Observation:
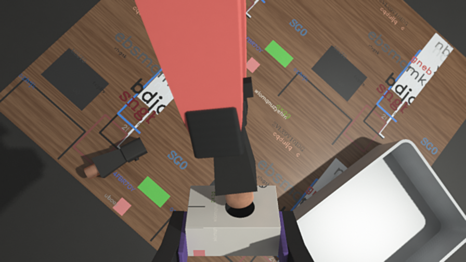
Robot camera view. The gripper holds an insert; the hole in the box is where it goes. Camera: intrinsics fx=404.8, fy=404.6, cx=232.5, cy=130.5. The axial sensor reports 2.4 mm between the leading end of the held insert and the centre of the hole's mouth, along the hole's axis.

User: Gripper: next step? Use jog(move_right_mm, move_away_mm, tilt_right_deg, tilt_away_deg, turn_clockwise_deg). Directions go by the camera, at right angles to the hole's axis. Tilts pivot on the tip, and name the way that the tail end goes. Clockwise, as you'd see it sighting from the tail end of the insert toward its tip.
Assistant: jog(0.0, -1.5, 8, -5, 0)

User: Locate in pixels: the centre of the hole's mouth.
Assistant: [239, 206]

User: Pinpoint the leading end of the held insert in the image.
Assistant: [240, 199]

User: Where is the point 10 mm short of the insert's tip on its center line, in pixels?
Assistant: [236, 178]

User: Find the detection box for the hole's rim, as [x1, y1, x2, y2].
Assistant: [225, 196, 254, 217]

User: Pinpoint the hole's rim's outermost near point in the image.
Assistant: [239, 217]

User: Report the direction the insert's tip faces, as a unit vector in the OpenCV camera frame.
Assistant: [0.14, 0.86, 0.49]

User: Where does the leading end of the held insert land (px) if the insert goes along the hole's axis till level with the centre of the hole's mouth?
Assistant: [239, 204]
